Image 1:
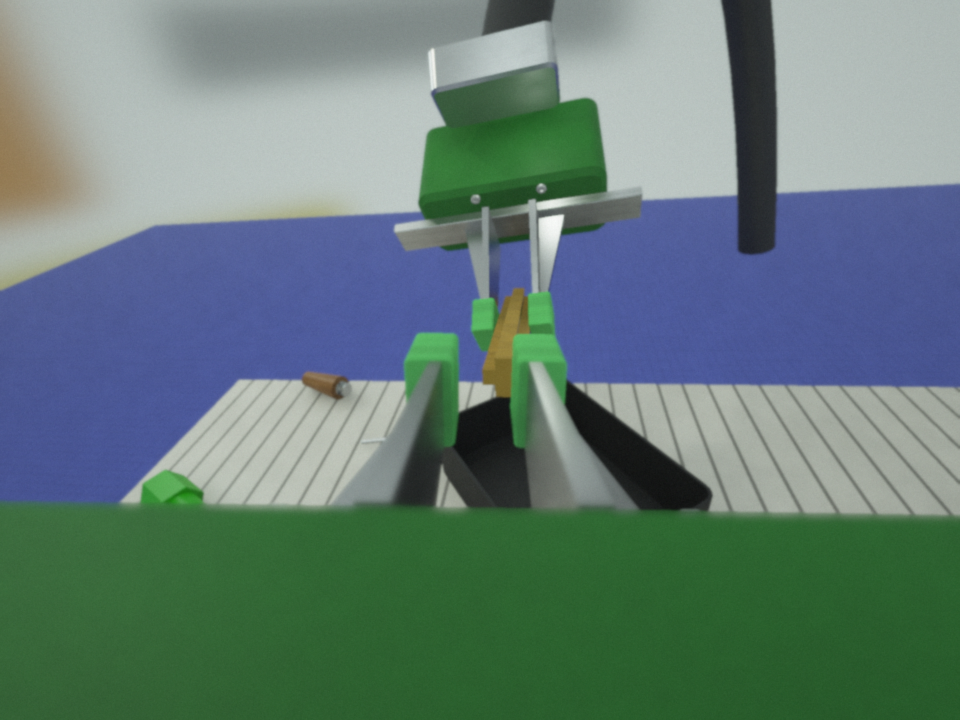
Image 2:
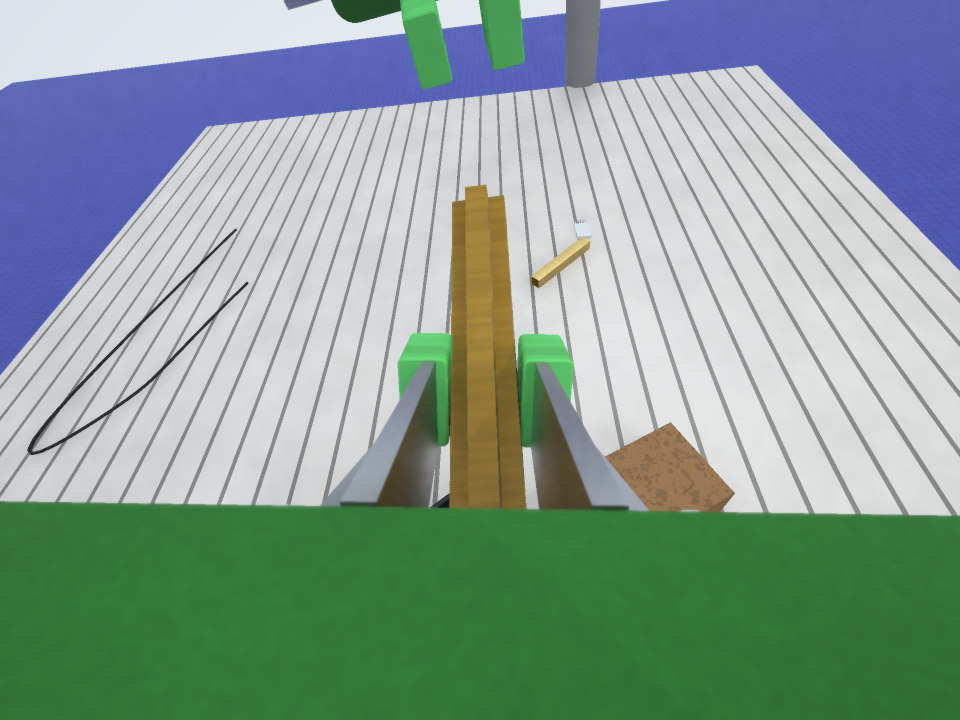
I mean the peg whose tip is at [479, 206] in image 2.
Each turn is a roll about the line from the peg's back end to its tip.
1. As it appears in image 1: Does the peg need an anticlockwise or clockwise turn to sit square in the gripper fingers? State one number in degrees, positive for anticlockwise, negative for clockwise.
8
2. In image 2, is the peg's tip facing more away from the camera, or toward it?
Away
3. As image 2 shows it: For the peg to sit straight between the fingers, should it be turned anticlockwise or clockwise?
Clockwise
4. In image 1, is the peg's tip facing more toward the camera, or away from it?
Toward
